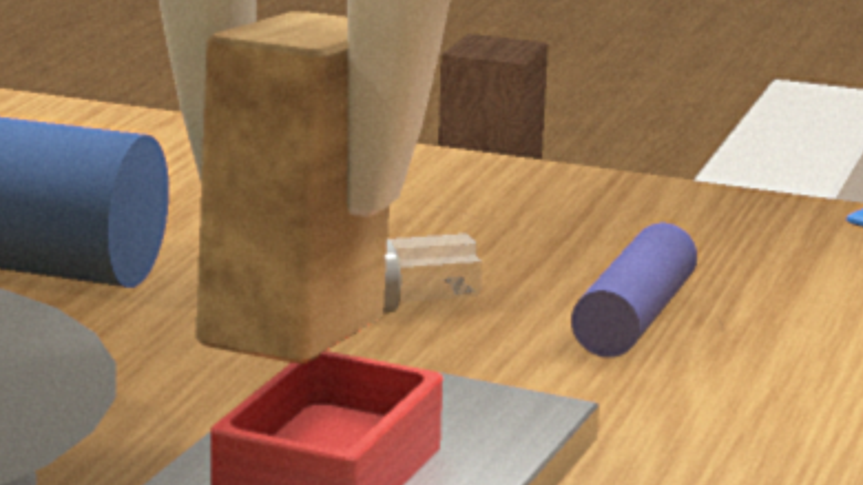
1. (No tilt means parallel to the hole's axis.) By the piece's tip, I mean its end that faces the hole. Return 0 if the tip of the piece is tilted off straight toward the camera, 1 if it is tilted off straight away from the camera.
0

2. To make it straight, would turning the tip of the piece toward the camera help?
No

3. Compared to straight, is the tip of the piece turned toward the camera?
Yes

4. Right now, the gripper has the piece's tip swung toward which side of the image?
Left

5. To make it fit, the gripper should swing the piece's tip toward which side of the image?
Right

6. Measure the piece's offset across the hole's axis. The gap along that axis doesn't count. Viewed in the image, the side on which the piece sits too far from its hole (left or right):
Left

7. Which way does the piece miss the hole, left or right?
left

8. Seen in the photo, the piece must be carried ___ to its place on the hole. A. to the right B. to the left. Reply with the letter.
A

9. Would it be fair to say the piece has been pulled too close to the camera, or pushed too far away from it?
pushed

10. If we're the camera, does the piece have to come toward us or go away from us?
toward us
